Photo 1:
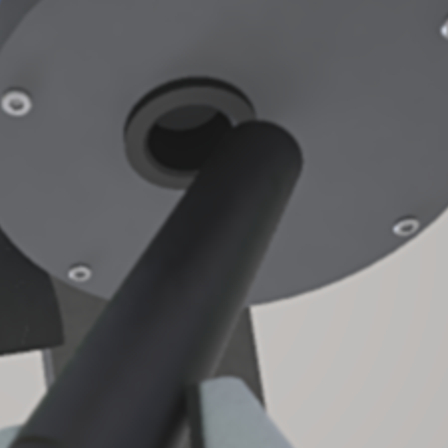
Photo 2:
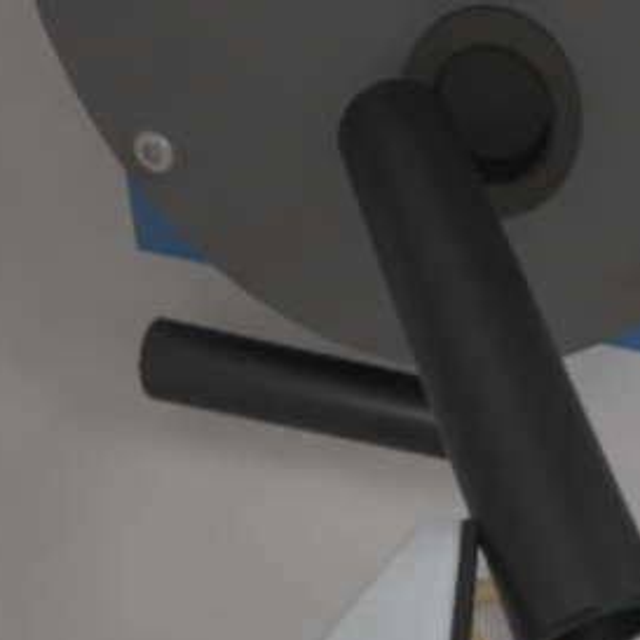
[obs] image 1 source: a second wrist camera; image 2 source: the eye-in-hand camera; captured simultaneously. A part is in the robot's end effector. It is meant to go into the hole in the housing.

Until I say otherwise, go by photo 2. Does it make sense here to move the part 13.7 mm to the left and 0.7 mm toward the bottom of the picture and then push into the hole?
Not yet. That move goes the wrong way. Tilt the part's tail end 20° to the left and 21° toward the top of the picture, pivoting on its tip. Move the part 13.7 mm to the right and 0.7 mm toward the bottom of the picture. Then guide it straight in.
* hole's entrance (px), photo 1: [191, 142]
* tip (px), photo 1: [259, 159]
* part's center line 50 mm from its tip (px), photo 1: [180, 300]
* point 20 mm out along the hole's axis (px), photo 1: [202, 205]
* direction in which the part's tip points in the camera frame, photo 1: [0.42, -0.54, 0.73]
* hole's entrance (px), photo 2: [489, 123]
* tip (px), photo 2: [397, 137]
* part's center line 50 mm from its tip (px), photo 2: [496, 385]
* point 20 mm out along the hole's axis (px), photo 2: [481, 159]
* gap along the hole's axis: 11.3 mm
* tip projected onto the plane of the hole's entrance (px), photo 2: [407, 118]
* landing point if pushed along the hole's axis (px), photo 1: [250, 125]
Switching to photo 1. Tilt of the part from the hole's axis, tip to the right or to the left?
right
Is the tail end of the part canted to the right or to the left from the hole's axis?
left
